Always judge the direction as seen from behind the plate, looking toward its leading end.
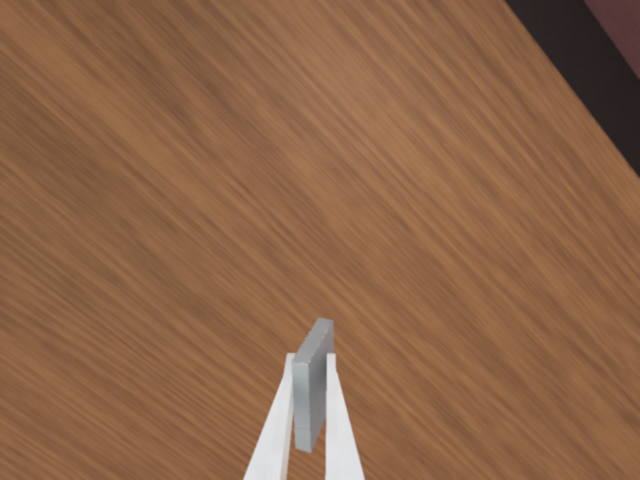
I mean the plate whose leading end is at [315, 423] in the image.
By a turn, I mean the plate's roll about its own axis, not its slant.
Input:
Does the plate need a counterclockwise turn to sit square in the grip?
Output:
Yes
